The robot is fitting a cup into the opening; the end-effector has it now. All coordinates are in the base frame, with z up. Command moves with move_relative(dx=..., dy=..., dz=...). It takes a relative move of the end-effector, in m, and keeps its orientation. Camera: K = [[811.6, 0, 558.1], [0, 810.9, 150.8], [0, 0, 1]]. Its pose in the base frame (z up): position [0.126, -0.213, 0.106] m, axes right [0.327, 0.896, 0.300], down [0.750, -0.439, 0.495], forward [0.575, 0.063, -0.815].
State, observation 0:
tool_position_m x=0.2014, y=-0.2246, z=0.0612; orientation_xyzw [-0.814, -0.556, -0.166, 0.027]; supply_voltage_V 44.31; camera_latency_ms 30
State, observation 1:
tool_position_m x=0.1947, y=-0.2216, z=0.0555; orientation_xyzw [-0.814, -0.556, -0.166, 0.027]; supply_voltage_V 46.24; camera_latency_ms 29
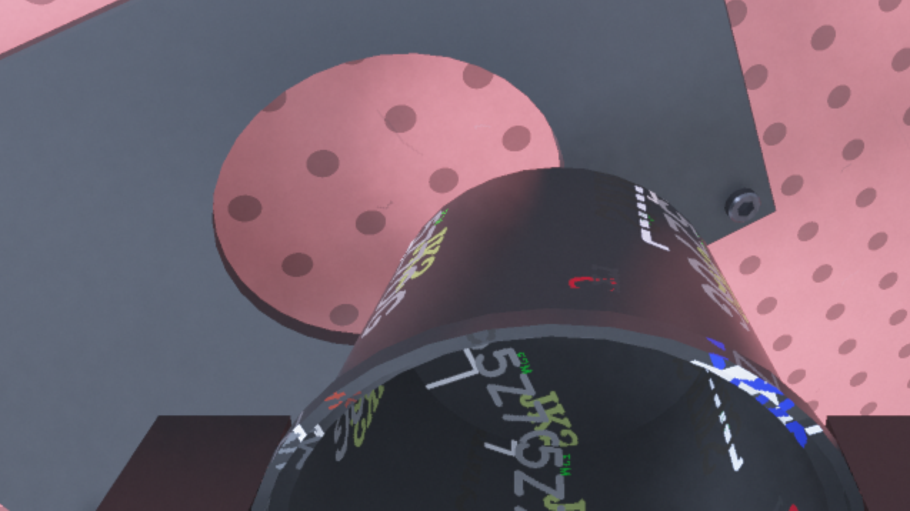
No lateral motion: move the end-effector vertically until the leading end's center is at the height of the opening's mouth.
move_relative(dx=0.0000, dy=0.0000, dz=-0.0162)
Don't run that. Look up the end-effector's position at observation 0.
x=0.2014, y=-0.2246, z=0.0612
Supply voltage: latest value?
46.24 V
